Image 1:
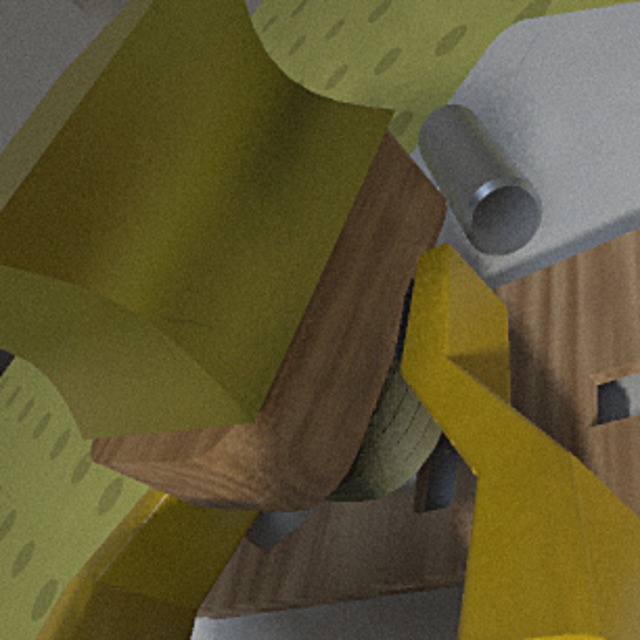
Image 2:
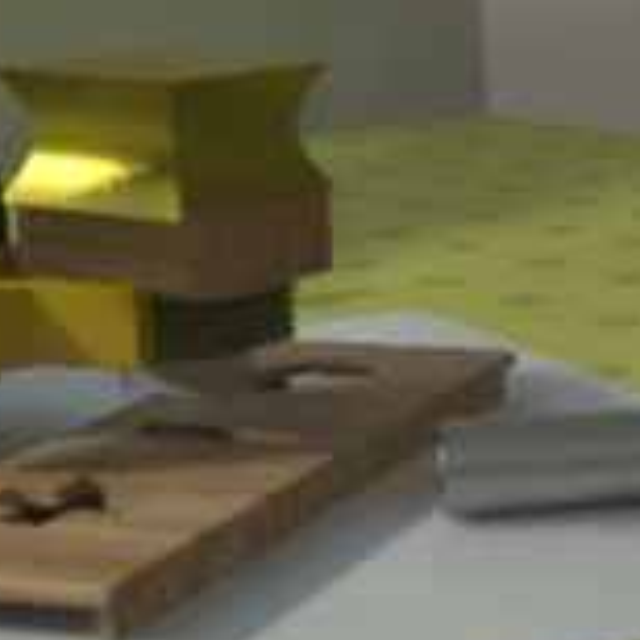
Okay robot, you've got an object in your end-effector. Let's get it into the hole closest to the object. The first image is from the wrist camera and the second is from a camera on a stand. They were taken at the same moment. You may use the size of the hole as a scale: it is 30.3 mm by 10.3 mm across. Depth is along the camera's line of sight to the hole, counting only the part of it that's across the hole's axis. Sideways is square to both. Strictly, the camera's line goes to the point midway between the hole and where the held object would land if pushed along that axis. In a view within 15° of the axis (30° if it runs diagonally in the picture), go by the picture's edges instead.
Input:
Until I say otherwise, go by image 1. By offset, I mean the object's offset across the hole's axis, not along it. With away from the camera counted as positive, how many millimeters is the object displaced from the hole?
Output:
-2.3 mm
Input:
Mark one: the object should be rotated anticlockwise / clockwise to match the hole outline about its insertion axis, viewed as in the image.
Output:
anticlockwise
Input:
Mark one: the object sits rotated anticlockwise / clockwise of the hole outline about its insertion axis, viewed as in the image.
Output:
clockwise
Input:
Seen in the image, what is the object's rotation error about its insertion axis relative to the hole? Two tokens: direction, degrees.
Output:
clockwise 12
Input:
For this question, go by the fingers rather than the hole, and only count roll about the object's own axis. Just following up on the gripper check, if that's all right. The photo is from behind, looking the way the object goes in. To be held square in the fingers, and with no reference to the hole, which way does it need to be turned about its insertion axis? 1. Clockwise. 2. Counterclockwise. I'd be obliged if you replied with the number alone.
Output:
2
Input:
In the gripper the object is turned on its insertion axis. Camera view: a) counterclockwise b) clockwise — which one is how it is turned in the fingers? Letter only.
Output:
b
